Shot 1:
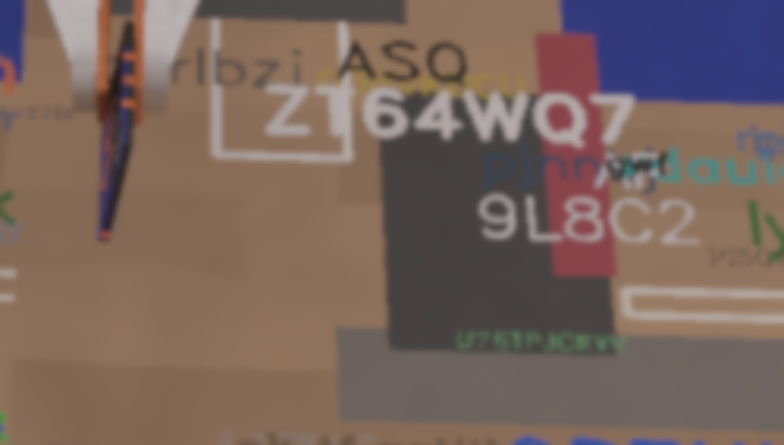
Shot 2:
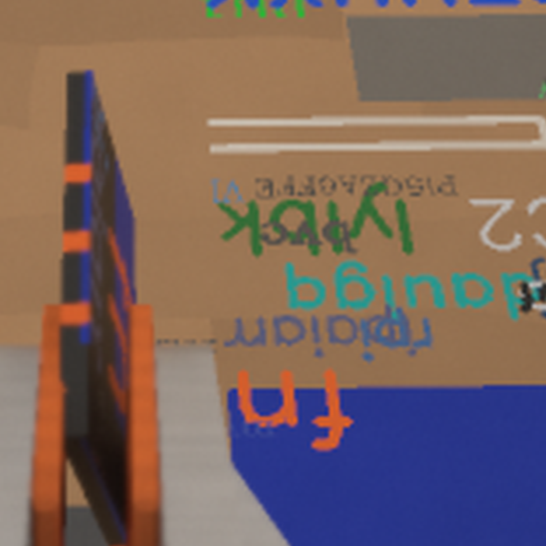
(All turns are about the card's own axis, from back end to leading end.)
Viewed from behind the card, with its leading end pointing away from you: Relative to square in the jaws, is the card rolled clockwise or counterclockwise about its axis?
Counterclockwise
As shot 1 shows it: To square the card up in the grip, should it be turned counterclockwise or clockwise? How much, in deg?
Counterclockwise, 10°
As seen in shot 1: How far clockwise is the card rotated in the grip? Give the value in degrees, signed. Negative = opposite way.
10
